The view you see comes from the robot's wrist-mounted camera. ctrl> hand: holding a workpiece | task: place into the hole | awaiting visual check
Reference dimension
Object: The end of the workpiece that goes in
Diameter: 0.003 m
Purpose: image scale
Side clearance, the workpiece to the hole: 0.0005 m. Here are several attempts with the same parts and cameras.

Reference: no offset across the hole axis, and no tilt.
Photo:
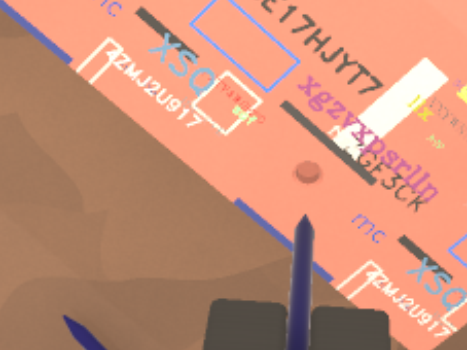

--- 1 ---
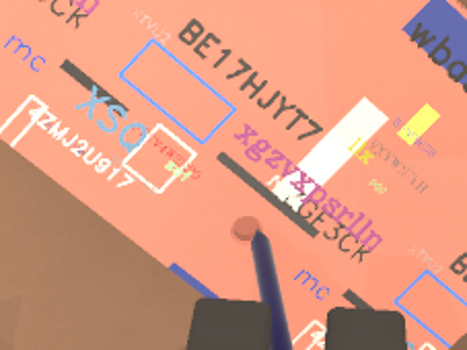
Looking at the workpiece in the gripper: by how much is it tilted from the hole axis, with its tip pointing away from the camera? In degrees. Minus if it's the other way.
-1
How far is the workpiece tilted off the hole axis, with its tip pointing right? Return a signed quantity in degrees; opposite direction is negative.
0
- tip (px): x=257, y=230
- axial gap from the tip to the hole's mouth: 0.6 mm

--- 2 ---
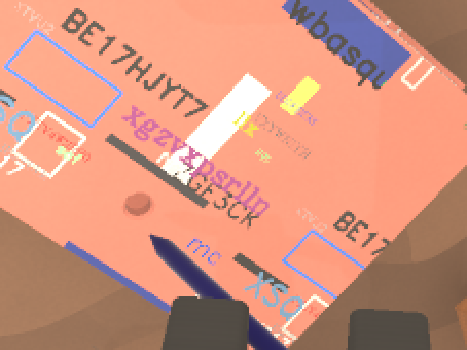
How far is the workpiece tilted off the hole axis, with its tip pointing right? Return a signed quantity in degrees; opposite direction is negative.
-20
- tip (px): x=150, y=235
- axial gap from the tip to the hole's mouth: 10.8 mm

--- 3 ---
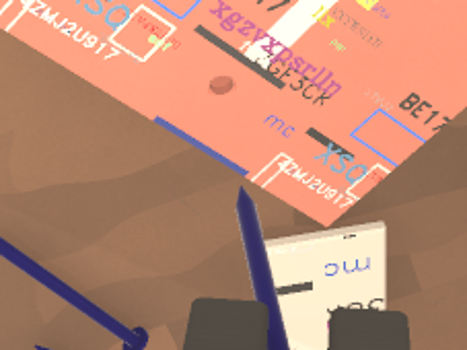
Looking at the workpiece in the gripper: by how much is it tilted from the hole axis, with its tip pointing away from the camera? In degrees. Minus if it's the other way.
1
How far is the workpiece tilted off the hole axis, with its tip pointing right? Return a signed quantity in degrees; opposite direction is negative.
0
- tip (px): x=241, y=186
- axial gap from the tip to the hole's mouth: 28.9 mm

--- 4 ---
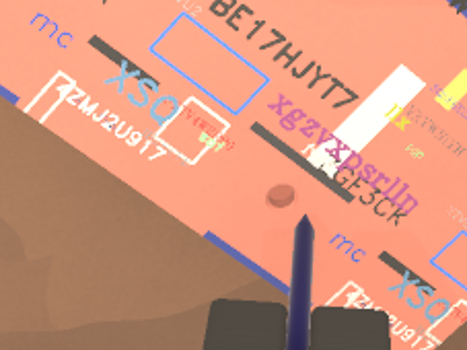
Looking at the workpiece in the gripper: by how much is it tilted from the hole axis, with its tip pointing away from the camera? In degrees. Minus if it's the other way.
2
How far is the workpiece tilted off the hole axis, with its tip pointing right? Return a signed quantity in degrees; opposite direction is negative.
9
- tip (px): x=305, y=215
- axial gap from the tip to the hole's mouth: 0.6 mm

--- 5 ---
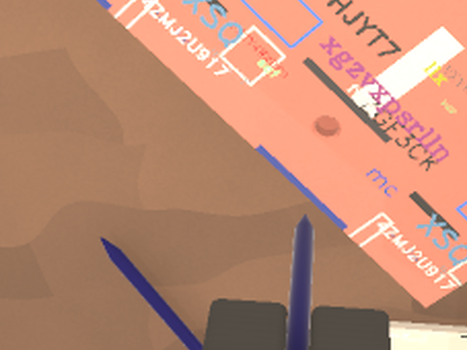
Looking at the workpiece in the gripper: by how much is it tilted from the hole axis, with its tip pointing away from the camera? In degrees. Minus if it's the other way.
5
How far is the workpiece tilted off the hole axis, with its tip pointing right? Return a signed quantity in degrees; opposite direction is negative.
-5
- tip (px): x=305, y=215
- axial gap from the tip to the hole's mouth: 24.5 mm

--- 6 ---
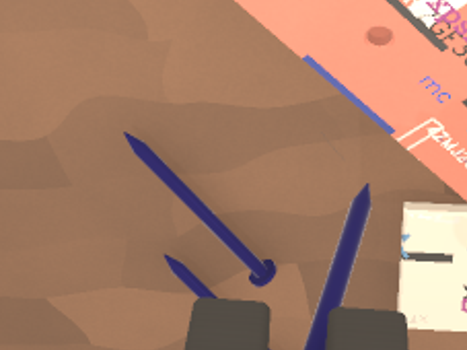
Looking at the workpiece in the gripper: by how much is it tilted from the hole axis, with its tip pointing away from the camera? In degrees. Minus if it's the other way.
1
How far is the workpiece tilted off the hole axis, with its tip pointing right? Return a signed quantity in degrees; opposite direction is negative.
10
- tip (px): x=367, y=184
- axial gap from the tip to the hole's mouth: 26.0 mm

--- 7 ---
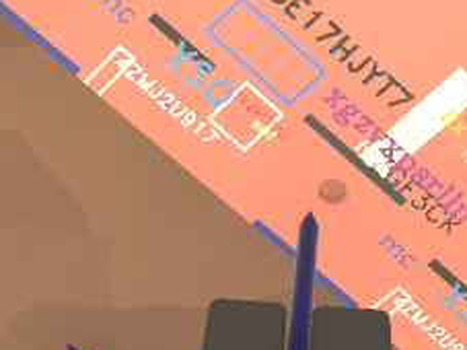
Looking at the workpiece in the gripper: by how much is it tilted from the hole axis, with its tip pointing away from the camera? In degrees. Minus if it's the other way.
-2
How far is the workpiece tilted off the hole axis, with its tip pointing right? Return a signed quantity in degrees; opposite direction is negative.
1
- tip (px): x=310, y=211
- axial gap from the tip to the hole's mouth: 0.2 mm
